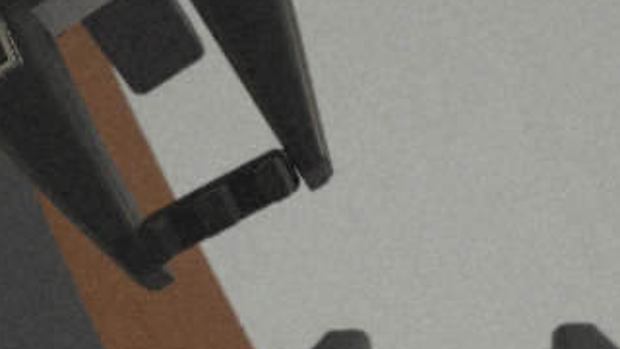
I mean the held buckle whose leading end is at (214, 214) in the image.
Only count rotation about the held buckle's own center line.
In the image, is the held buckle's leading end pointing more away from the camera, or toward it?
Toward
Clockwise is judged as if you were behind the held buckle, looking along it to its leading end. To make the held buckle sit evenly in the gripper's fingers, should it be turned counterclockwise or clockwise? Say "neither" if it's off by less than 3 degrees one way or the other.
Clockwise
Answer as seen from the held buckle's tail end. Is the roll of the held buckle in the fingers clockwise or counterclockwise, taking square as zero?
Counterclockwise
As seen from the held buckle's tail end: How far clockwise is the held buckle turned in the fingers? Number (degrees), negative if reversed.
-5
